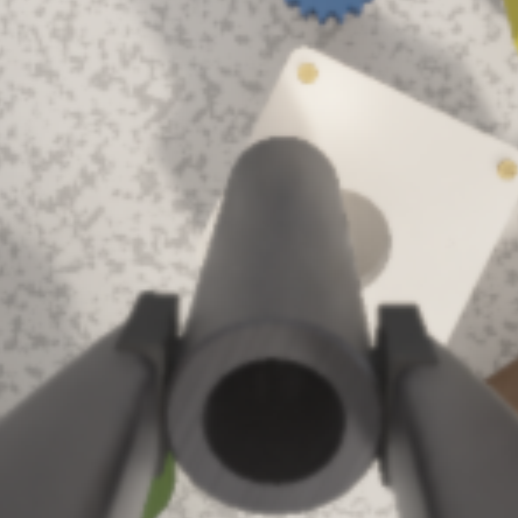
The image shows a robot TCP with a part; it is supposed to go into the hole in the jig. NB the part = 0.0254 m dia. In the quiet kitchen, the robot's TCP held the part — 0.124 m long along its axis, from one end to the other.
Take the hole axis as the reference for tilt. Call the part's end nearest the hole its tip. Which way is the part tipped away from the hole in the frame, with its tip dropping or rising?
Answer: rising
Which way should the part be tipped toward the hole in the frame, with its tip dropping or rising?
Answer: dropping
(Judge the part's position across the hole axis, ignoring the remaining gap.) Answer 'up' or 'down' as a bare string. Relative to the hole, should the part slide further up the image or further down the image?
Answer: down
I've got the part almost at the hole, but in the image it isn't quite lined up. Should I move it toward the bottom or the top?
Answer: bottom
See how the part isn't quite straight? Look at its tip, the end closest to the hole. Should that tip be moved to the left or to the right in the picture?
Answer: Right
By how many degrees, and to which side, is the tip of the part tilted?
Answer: 2° to the left
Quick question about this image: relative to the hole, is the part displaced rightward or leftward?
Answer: It's displaced leftward.
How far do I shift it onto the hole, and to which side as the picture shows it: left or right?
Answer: 12.1 mm to the right
